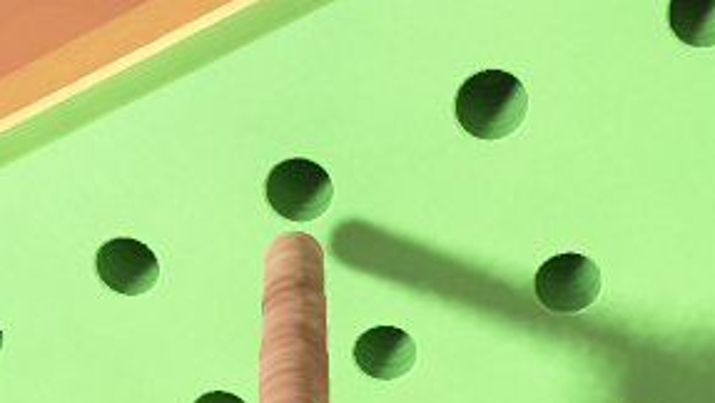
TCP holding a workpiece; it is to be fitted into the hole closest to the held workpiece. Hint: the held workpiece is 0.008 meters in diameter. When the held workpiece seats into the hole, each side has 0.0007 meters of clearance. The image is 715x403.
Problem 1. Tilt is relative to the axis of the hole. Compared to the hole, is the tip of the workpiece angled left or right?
Left.
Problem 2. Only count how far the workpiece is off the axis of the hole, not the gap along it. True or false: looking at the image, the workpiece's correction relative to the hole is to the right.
False
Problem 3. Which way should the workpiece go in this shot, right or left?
It should go left.
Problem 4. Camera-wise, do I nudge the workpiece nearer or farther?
nearer
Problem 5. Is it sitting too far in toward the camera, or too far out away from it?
Too far out away from it
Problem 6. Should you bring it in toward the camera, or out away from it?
In toward the camera
